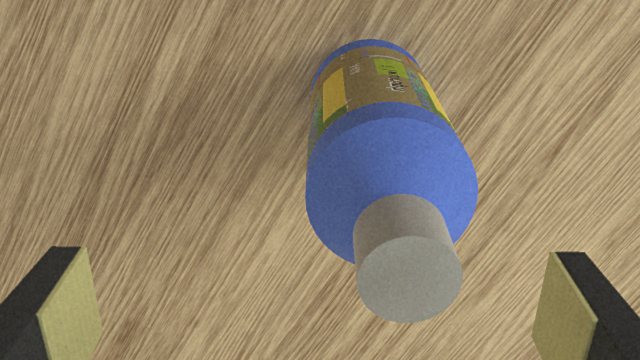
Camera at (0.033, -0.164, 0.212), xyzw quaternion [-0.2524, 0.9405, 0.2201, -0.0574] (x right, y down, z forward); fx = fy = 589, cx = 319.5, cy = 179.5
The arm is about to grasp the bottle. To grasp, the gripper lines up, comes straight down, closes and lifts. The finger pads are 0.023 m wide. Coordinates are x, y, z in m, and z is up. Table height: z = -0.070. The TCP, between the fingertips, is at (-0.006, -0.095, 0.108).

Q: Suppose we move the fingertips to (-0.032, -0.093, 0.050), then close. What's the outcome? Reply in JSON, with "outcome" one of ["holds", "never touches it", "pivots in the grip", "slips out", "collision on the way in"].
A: {"outcome": "holds"}

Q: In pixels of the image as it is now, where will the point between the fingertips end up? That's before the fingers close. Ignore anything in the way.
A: (387, 218)
